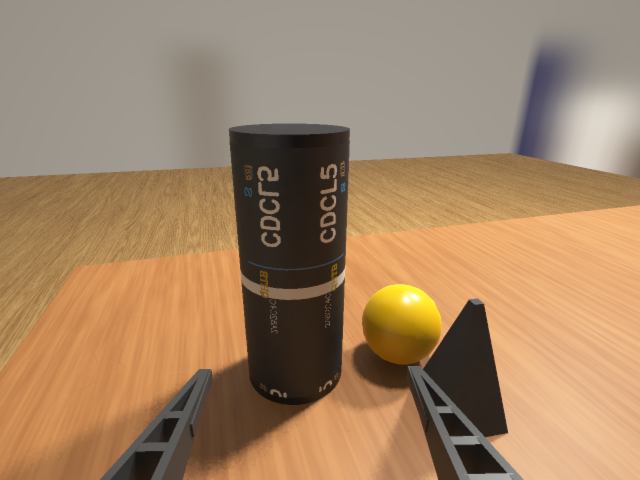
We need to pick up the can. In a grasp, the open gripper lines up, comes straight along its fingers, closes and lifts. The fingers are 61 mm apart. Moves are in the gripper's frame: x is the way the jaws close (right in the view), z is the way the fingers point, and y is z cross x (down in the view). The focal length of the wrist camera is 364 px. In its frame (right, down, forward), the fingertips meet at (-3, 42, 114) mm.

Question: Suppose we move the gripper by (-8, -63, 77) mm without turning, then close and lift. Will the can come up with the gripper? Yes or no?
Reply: Yes

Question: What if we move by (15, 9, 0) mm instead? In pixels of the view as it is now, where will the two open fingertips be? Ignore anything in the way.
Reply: (262, 395) and (449, 392)

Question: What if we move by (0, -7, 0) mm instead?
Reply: (210, 357) and (409, 354)

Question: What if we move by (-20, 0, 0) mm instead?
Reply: (147, 374) and (343, 371)

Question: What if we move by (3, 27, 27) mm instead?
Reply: (242, 378) and (391, 376)
